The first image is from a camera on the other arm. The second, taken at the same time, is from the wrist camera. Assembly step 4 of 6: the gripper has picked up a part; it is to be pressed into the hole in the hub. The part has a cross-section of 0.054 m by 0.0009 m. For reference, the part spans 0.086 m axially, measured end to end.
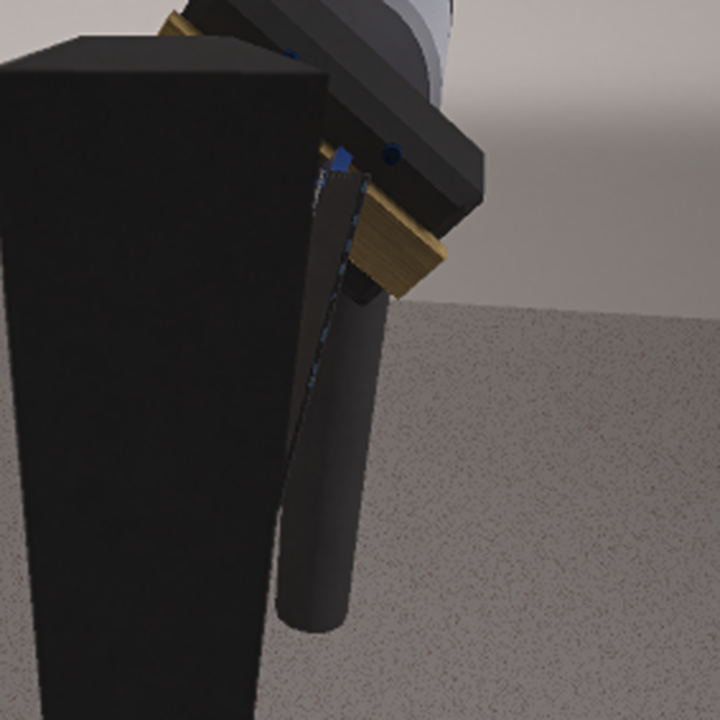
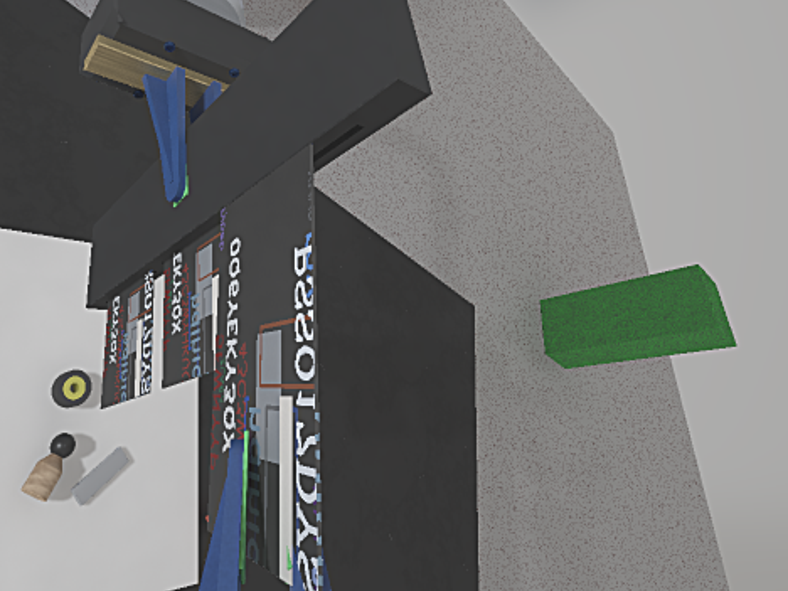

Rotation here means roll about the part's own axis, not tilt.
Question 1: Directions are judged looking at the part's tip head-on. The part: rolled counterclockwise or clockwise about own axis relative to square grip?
counterclockwise
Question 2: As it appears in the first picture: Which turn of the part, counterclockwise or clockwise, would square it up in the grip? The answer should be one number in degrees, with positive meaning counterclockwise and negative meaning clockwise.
-26
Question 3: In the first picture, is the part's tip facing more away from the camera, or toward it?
toward
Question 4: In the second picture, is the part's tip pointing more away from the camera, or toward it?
away
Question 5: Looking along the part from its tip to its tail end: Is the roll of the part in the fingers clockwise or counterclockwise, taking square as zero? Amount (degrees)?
26° counterclockwise
